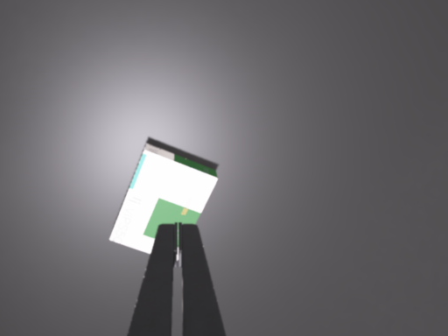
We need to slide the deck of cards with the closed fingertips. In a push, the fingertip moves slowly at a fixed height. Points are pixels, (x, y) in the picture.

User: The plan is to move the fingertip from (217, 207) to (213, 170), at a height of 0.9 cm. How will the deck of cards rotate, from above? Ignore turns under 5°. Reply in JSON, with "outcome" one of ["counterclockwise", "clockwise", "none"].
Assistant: {"outcome": "counterclockwise"}

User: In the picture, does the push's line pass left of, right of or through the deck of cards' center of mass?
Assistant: Right of it

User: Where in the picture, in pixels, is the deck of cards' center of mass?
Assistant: (162, 205)

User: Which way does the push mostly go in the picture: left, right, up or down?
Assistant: up
